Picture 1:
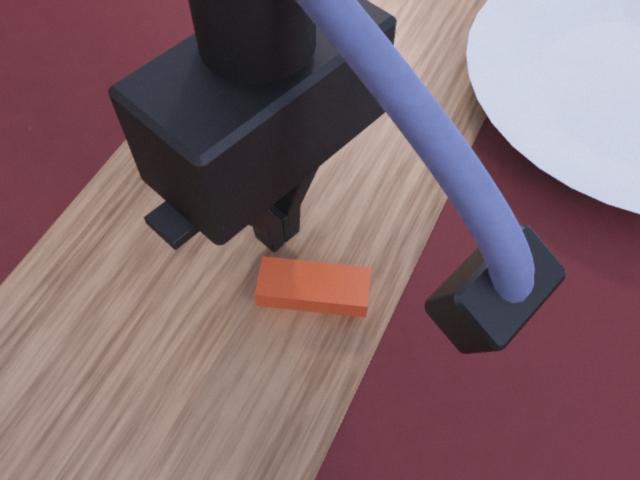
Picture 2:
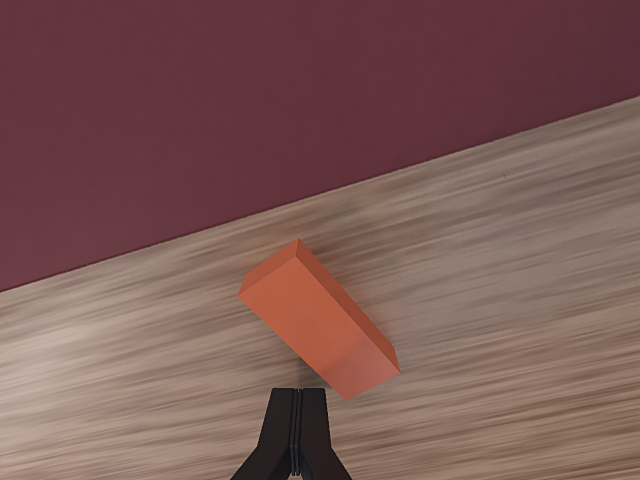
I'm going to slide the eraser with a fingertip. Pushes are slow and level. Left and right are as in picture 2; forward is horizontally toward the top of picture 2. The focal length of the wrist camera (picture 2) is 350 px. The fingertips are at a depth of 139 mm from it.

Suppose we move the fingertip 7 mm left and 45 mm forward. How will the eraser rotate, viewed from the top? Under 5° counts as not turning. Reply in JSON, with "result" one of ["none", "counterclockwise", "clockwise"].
{"result": "clockwise"}
